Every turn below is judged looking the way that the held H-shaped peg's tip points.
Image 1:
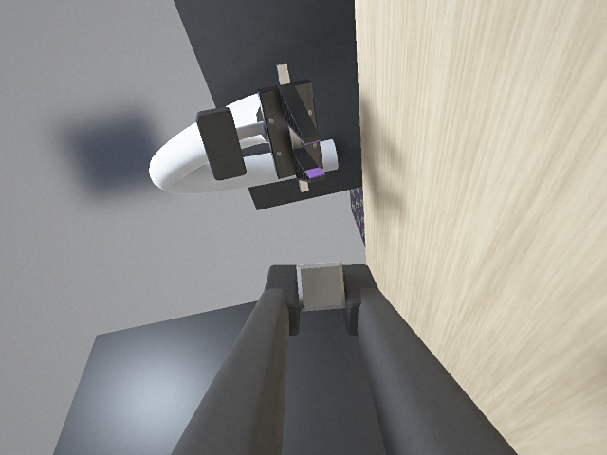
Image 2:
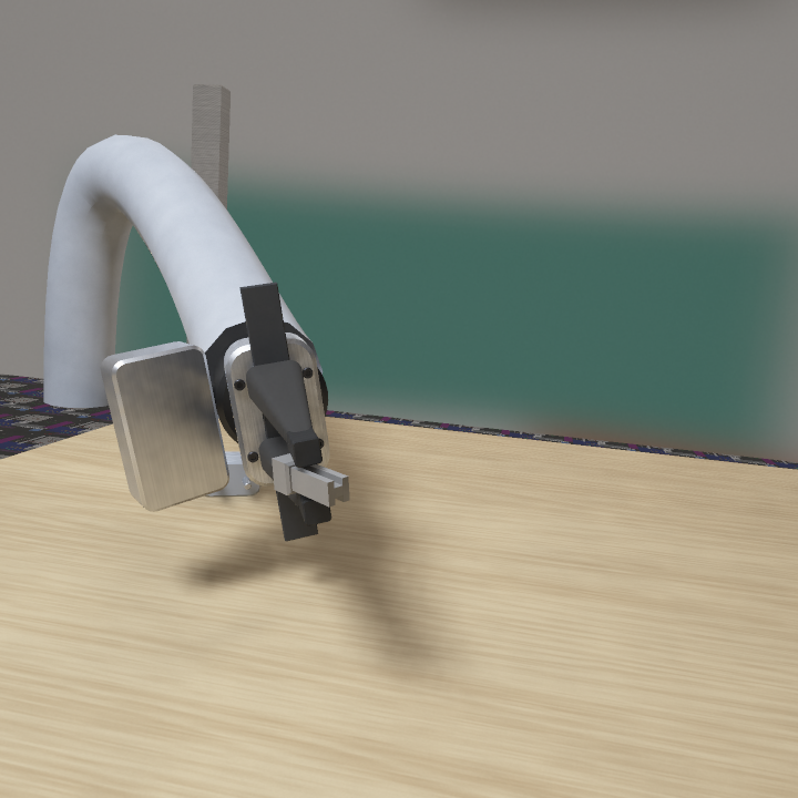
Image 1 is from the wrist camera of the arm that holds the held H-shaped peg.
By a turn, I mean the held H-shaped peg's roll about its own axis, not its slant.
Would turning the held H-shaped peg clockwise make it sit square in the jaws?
yes
